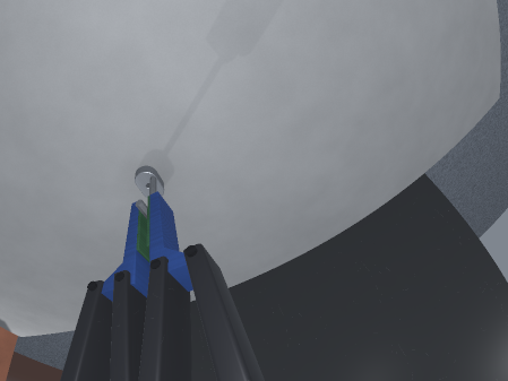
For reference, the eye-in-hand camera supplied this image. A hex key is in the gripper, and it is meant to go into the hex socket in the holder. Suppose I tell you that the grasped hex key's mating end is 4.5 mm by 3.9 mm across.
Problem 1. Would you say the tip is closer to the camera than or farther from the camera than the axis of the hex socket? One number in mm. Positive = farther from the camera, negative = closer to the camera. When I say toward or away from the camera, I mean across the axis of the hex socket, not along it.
-6.7

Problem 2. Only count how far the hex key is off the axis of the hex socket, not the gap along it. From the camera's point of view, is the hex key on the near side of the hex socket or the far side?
The near side.

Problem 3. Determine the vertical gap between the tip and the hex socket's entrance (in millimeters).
0.3 mm

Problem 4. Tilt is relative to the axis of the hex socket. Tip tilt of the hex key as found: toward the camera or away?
As found, the tip is tilted 5.8° away from the camera.

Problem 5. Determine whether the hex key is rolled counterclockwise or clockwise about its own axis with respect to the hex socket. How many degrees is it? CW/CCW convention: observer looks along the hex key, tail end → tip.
Hard to tell from this view: probably between 6.0° clockwise and 46.0° counterclockwise. A closer look or another angle would help.

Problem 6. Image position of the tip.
(153, 178)

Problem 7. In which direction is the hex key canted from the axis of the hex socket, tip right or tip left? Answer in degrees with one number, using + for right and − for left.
-1.2

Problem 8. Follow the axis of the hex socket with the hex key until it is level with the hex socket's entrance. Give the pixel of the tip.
(153, 178)

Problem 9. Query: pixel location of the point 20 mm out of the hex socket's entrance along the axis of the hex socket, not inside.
(148, 206)

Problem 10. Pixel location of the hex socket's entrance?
(149, 186)

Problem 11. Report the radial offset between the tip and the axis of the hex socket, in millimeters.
7.1 mm
